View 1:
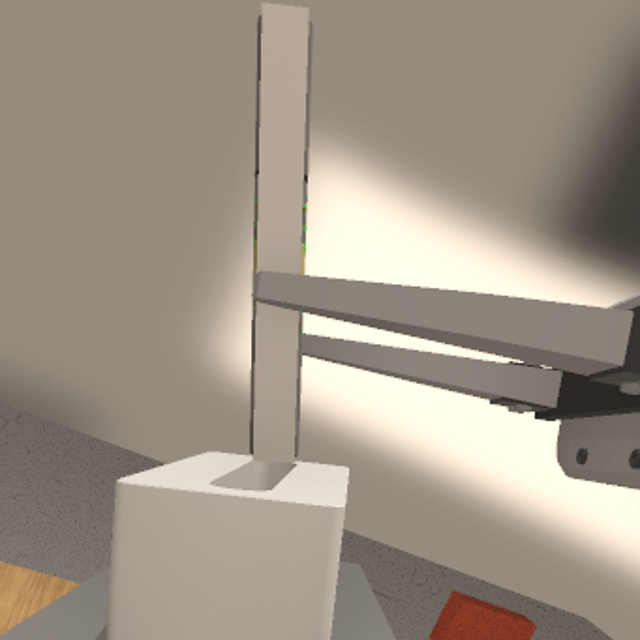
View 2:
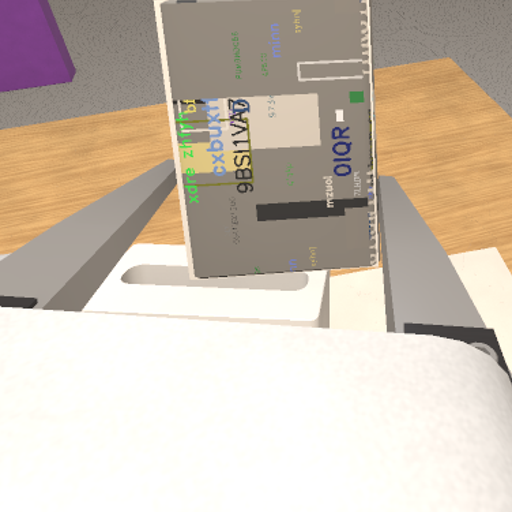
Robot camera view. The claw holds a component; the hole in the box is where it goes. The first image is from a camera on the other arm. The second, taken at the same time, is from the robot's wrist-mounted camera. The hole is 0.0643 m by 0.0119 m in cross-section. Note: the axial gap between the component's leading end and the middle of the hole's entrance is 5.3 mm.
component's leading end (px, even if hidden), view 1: [276, 442]
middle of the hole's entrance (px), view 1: [261, 471]
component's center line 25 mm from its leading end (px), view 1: [278, 347]
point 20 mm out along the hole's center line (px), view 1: [269, 384]
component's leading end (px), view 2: [288, 266]
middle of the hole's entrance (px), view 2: [215, 277]
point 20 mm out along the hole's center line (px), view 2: [212, 224]
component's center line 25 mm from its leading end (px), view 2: [282, 197]
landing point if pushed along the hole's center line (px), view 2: [288, 280]
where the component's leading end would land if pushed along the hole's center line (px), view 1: [274, 462]
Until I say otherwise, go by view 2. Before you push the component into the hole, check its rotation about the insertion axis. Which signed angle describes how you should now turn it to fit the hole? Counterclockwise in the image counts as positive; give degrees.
-5.9°
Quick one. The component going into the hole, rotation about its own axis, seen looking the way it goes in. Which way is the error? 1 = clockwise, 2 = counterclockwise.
2
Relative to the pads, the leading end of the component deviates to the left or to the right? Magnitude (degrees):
7.2 degrees right
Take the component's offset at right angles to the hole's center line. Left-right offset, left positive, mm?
-24.3 mm
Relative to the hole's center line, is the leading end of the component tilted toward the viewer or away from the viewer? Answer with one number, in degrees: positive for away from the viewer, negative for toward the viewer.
-4.5
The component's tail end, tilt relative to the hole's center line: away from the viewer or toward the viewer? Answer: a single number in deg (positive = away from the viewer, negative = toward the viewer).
+4.5
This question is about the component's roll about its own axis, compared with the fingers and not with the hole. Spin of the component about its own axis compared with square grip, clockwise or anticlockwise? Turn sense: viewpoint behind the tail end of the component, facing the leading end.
anticlockwise
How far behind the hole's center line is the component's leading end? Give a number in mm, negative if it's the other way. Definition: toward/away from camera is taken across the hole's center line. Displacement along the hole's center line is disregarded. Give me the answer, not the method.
-6.7
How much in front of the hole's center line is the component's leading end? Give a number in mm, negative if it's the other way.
+6.7
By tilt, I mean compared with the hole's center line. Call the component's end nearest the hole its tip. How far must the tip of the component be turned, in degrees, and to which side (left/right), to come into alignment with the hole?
2.9 degrees, left
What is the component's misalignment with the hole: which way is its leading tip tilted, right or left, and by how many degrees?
Right, 2.9 degrees
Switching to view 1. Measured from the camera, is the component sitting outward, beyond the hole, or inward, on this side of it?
Outward
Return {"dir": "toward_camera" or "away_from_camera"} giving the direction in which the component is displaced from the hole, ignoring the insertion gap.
{"dir": "away_from_camera"}
